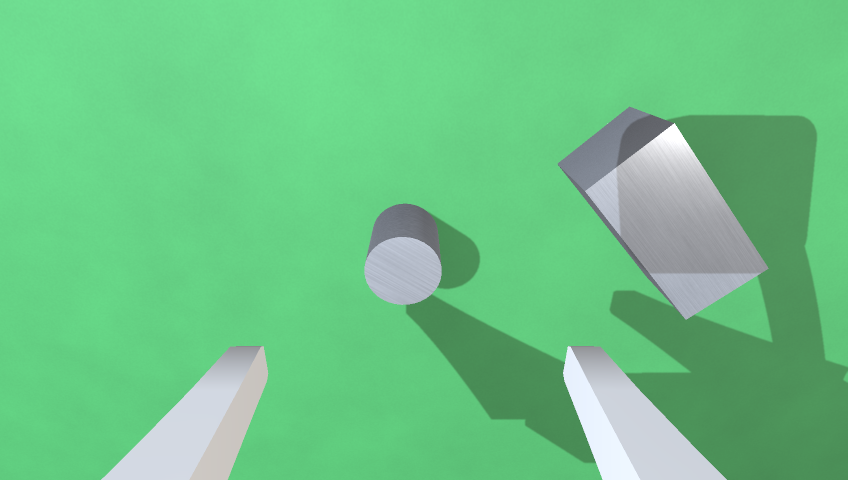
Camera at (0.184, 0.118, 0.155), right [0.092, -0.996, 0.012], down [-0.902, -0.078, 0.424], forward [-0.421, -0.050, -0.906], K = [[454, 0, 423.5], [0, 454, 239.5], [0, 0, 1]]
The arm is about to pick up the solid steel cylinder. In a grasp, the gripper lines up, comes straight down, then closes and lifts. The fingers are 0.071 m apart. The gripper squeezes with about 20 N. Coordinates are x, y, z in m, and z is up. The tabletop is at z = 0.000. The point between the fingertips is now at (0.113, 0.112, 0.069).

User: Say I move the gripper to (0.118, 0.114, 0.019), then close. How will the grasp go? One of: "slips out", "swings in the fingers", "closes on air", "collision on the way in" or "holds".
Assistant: holds
